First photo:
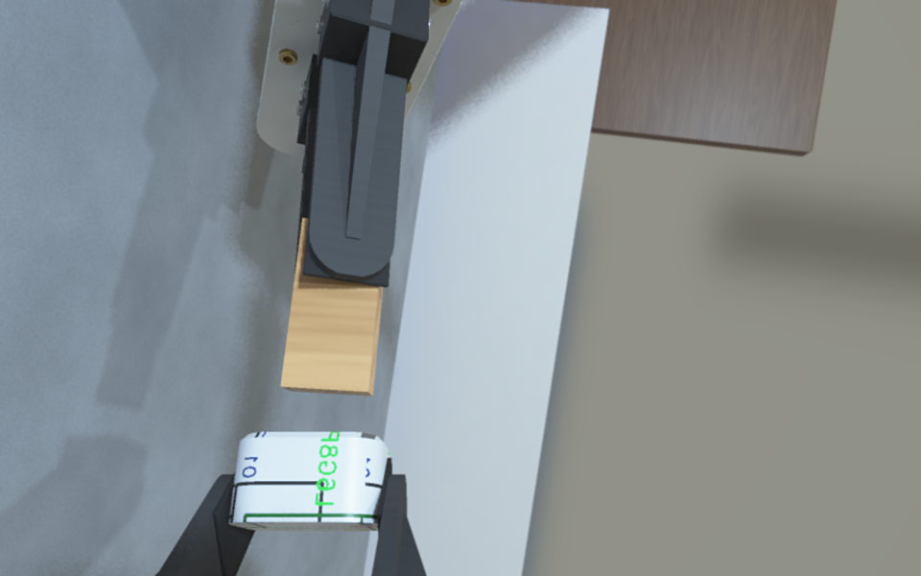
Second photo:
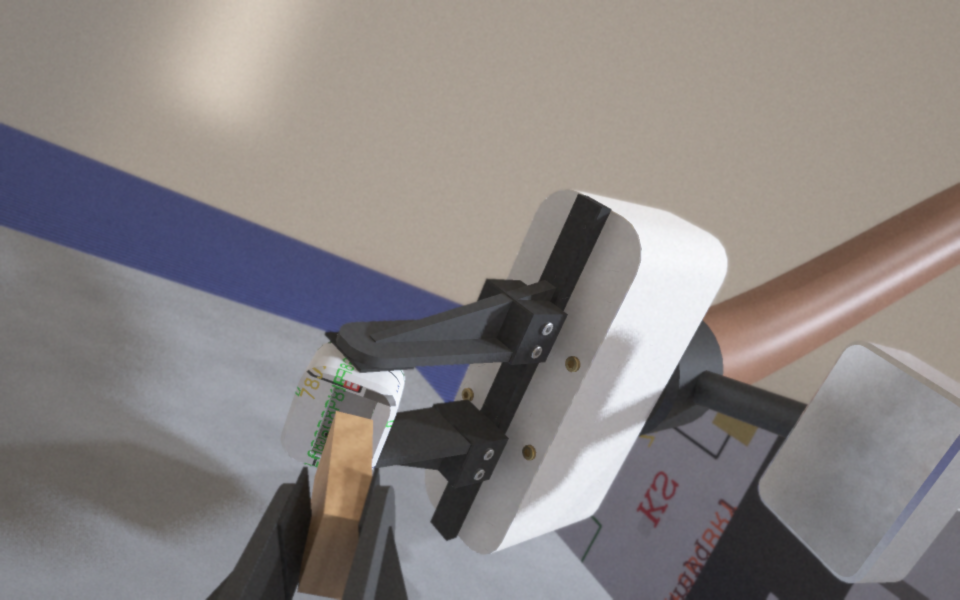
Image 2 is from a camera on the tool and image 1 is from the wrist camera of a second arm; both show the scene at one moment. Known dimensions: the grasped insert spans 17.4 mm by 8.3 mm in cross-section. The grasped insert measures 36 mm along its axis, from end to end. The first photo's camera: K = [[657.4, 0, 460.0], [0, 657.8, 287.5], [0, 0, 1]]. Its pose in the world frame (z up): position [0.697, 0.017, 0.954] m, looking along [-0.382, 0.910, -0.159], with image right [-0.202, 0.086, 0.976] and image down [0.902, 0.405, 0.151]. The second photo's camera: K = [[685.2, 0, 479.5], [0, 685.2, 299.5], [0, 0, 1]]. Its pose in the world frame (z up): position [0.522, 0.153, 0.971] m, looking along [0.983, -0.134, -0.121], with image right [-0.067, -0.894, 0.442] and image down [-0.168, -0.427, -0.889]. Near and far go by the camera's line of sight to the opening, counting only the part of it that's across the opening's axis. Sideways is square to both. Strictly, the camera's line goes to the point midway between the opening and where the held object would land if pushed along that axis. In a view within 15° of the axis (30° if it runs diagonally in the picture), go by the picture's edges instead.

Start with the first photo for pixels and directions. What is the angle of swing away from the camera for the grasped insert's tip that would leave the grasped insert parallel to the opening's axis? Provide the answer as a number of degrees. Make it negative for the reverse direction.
-9

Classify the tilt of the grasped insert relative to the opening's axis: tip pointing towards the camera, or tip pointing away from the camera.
Away

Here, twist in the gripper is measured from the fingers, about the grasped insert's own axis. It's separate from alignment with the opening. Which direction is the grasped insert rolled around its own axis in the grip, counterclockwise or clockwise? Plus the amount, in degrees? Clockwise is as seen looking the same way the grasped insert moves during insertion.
Clockwise, 20°

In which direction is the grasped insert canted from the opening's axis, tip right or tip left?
Left

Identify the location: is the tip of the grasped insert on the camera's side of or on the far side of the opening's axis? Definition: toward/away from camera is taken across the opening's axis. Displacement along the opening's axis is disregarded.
Camera's side
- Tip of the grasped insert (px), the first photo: (328, 391)
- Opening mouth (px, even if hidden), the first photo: (318, 441)
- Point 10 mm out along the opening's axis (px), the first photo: (322, 392)
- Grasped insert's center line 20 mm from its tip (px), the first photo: (338, 296)
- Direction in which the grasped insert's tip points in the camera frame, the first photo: [-0.06, 0.96, -0.26]
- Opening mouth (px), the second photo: (343, 428)
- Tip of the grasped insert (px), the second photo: (343, 448)
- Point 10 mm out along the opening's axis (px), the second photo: (333, 451)
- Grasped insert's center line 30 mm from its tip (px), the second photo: (335, 537)
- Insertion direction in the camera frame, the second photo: [0.02, -0.34, 0.94]
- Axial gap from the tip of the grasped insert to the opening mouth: 9.7 mm
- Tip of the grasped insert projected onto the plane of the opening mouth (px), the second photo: (352, 426)
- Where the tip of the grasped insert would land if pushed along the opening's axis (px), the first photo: (324, 439)

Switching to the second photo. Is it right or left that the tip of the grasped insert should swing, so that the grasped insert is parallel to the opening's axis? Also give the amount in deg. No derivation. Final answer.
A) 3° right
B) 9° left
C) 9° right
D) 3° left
C

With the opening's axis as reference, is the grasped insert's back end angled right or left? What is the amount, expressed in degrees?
Right, 9°
